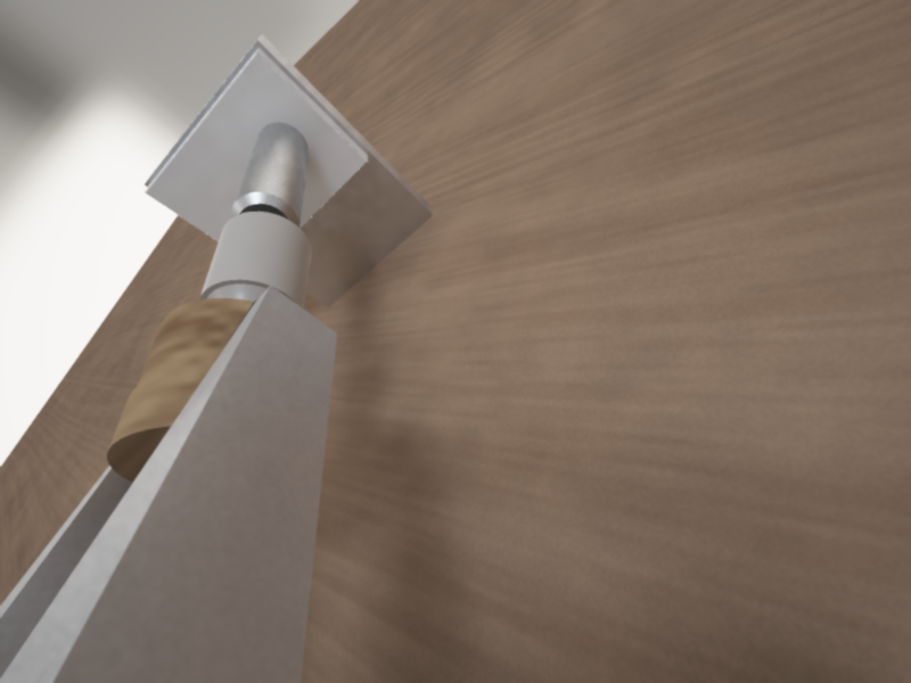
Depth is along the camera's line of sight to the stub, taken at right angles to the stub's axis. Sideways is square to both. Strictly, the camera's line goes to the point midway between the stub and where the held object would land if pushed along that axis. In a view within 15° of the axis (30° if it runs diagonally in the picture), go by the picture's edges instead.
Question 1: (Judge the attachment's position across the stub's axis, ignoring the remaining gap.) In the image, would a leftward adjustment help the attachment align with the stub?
Yes
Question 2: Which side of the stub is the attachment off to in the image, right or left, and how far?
Right, 2 mm
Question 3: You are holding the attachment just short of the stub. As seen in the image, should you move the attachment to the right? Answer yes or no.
No
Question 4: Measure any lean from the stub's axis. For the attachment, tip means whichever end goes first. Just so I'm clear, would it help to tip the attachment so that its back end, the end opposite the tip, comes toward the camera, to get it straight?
Yes
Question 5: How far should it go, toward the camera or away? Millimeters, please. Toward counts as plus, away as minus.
+3 mm
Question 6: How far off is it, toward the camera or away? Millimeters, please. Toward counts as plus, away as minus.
-3 mm
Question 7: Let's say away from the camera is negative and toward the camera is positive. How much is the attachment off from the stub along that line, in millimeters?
-3 mm
